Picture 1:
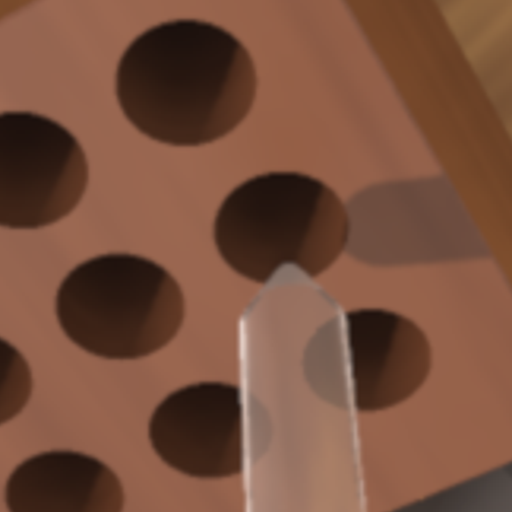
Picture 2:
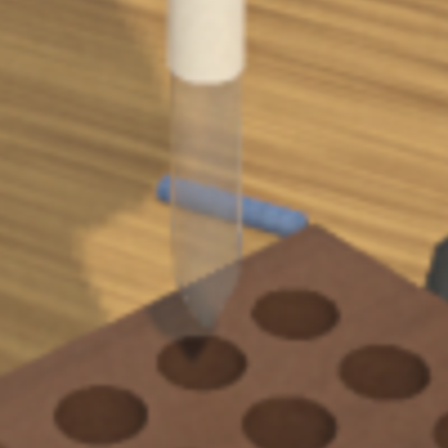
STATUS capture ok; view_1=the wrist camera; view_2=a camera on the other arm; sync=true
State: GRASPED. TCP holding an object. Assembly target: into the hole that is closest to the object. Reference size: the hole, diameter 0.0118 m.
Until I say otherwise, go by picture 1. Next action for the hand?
It's lined up and straight, so guide it straight in.
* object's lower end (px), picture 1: (288, 274)
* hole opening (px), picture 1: (280, 229)
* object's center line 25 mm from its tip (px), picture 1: (302, 462)
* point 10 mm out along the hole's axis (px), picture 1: (284, 295)
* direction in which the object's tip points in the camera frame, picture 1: [0.04, -0.63, 0.77]
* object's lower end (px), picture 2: (206, 321)
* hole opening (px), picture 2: (201, 362)
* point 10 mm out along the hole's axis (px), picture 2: (202, 299)
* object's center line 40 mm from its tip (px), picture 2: (206, 43)
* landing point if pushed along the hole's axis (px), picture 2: (205, 359)
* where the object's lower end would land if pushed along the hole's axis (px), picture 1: (286, 235)
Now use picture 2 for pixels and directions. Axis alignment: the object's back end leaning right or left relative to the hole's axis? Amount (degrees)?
0 deg
